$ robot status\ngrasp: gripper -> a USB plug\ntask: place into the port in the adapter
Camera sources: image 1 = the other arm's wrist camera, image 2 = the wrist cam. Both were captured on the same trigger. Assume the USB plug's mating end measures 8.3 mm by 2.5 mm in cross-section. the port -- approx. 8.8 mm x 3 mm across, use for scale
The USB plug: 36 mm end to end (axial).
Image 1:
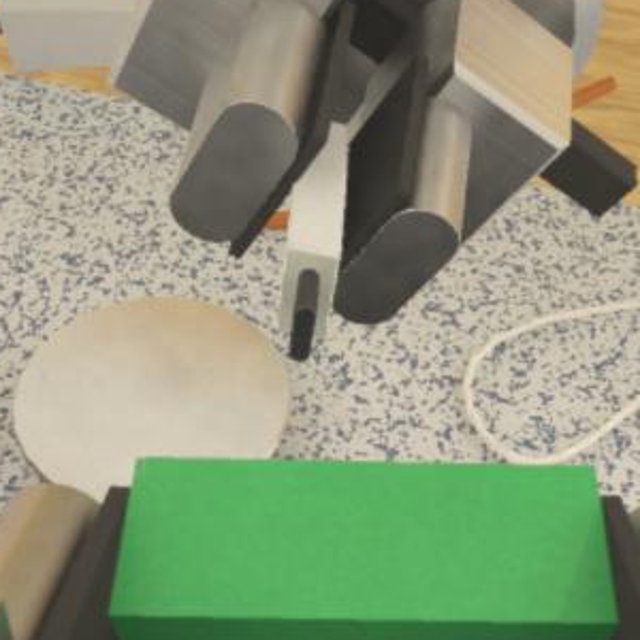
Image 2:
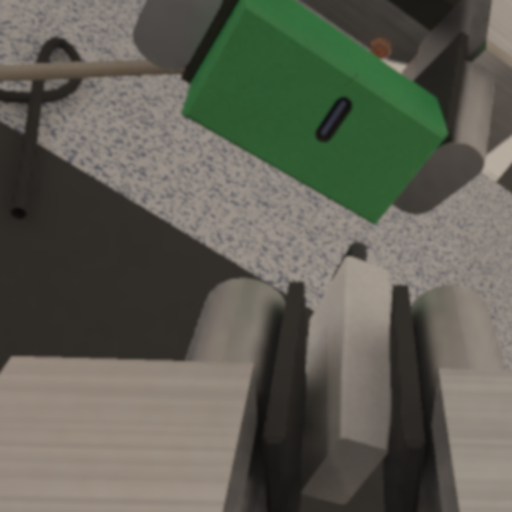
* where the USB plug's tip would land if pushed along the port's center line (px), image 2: (342, 167)
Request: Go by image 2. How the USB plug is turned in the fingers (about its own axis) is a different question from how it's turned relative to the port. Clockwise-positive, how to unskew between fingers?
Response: -23°
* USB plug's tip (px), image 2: (349, 262)
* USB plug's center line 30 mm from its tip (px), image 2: (344, 429)
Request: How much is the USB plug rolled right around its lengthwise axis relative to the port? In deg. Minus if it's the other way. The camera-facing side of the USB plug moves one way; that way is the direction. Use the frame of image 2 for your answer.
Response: -10
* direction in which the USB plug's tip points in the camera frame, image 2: [0.00, -0.70, 0.71]
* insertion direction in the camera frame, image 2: [-0.06, -0.66, 0.75]
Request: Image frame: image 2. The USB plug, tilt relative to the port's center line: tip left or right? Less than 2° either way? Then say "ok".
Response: right
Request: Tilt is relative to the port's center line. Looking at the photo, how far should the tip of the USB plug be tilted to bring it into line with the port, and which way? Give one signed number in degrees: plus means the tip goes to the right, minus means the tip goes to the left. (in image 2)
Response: -3°
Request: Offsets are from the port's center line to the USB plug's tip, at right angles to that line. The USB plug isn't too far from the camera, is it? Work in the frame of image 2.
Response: Yes, it is.
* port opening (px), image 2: (333, 120)
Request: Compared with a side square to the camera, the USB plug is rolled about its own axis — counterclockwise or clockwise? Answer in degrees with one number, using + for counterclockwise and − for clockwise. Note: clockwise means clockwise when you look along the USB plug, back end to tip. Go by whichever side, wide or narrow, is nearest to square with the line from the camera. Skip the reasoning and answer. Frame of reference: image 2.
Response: -23
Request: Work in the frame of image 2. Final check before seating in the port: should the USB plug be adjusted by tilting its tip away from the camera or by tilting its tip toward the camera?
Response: It should be adjusted by tilting its tip 3° away from the camera.
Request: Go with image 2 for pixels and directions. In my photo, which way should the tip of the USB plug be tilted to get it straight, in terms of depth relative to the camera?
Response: Away from the camera
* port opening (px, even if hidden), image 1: (348, 510)
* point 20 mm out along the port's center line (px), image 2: (336, 180)
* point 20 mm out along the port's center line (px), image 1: (352, 351)
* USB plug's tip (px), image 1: (302, 335)
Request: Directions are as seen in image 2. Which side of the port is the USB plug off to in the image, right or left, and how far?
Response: Right, 1.1 mm
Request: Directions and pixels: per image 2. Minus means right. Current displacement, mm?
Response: -1.1 mm
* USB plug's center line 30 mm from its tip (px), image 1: (317, 185)
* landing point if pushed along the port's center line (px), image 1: (288, 546)
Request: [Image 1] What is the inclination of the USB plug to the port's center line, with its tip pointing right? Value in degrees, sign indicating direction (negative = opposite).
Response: -1
